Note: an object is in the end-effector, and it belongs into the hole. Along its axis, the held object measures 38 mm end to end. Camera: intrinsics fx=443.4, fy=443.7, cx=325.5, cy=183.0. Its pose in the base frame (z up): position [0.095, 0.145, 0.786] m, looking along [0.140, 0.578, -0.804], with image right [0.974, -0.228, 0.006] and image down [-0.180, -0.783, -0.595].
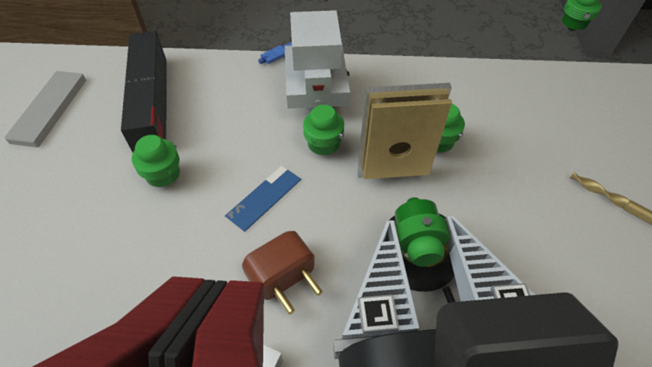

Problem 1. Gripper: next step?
It's lined up and straight, so slide it straight in.
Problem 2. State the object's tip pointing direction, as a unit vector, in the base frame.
[0.14, 0.99, 0.00]
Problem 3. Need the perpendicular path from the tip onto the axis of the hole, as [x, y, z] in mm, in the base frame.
[0.0, 0.0, 0.0]
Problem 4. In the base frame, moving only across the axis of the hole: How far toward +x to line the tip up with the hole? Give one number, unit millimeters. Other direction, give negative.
0
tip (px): [412, 200]
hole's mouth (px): [400, 150]
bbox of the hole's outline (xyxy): [389, 142, 411, 157]
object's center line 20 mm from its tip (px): [420, 230]
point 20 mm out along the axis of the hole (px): [406, 175]
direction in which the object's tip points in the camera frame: [-0.09, -0.80, 0.59]
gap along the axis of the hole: 39 mm
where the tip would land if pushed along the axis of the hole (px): [400, 150]
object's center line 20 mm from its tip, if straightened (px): [420, 230]
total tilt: 0°
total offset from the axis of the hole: 0 mm
